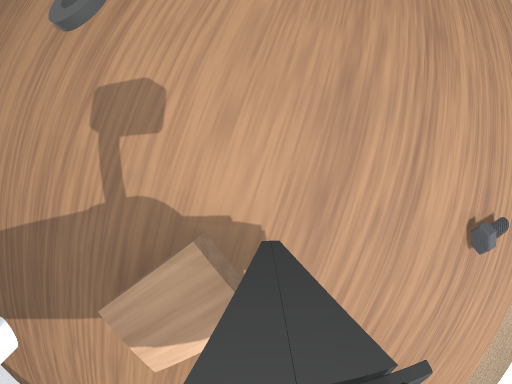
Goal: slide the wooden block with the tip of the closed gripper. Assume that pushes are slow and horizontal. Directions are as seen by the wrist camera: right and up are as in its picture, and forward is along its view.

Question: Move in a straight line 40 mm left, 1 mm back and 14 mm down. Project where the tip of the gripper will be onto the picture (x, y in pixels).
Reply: (198, 267)

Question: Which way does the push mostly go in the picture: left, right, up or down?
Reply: left

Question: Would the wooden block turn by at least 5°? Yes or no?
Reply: Yes
